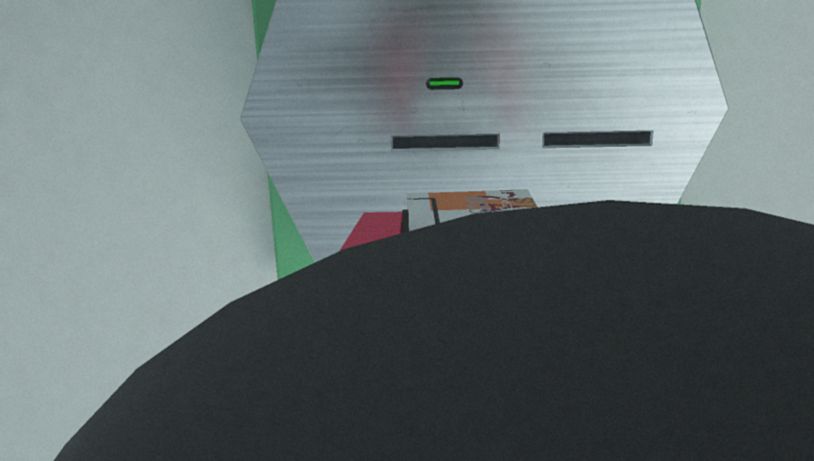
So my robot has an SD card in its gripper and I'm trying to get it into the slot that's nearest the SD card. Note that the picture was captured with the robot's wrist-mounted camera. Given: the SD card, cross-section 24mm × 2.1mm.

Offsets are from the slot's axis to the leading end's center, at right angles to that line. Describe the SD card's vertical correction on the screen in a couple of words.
Move it up
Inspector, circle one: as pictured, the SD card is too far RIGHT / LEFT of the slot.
Right
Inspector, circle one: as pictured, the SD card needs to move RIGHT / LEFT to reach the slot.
Left
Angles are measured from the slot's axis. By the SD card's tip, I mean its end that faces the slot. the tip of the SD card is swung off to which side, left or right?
left
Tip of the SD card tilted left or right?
Left
